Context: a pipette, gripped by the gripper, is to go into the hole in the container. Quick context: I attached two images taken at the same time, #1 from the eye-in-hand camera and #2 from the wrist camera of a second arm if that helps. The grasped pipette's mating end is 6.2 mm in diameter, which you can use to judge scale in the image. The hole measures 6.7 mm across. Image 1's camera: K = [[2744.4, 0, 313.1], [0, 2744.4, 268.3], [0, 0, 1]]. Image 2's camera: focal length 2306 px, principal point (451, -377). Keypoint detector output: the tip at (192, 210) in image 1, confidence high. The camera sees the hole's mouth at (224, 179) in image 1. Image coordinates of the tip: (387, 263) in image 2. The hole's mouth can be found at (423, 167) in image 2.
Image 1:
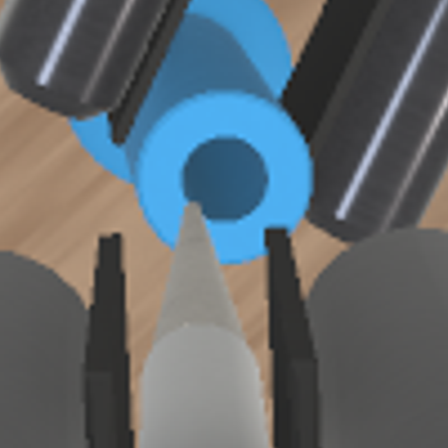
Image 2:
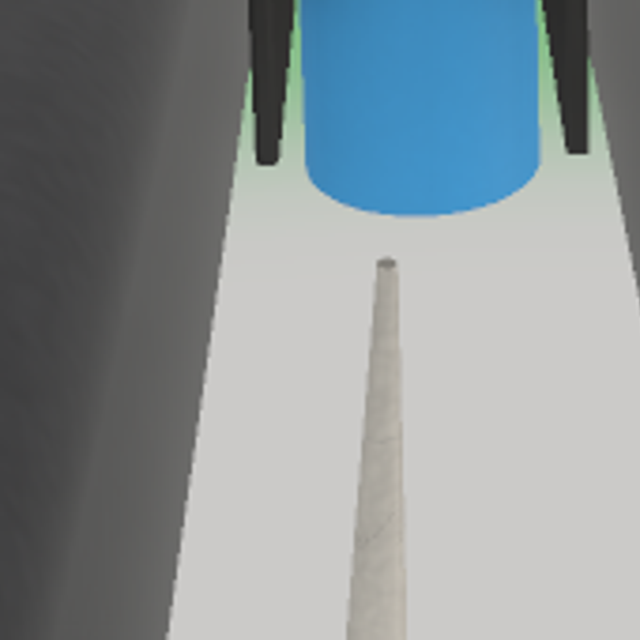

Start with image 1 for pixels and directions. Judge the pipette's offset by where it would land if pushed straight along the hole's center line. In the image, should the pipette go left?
No
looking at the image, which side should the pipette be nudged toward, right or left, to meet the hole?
right
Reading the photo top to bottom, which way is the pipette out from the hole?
Toward the bottom
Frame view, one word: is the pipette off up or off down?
down
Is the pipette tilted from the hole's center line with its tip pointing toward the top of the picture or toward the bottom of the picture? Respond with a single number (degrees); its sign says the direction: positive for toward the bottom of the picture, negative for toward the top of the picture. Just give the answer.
-0.1
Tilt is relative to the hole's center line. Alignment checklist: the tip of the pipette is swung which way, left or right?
right
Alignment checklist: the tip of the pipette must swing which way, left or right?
left
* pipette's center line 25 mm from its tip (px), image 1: (196, 284)
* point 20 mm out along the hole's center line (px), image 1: (249, 231)
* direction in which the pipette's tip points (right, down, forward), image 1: [-0.05, -0.21, 0.98]
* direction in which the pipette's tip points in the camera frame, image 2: [0.03, -0.98, -0.22]
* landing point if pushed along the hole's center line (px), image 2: (383, 153)
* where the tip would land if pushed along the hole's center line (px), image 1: (185, 193)
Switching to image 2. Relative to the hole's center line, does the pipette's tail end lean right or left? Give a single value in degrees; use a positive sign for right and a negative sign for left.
-3.2
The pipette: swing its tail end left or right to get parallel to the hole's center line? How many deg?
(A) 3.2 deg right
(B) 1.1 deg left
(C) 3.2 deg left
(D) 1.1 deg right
A
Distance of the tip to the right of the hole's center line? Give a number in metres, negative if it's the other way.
-0.002
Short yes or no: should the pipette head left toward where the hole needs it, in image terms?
No
